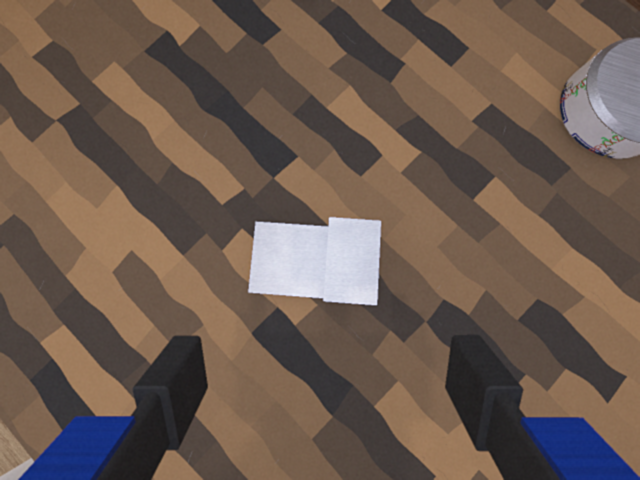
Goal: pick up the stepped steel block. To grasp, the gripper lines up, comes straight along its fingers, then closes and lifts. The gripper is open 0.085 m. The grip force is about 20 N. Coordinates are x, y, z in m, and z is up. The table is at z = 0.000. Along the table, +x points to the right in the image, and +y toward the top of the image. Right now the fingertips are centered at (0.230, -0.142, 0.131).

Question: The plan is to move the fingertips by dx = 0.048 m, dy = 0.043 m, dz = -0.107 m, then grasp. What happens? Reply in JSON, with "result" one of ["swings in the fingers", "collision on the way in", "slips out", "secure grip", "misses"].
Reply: {"result": "collision on the way in"}

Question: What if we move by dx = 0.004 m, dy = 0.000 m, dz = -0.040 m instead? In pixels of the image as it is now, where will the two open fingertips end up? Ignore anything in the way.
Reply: (245, 340) and (422, 340)

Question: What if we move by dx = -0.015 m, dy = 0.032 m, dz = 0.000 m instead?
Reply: (168, 270) and (400, 269)

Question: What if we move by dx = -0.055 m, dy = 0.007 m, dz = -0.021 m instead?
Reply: (96, 330) and (295, 330)

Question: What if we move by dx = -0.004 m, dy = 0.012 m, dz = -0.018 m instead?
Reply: (215, 321) and (419, 321)

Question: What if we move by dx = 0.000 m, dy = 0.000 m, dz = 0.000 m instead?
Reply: (205, 362) and (448, 362)

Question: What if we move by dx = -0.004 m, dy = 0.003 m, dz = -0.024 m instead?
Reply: (218, 340) and (416, 339)

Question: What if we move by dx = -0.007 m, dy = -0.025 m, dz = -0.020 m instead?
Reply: (204, 413) and (413, 413)
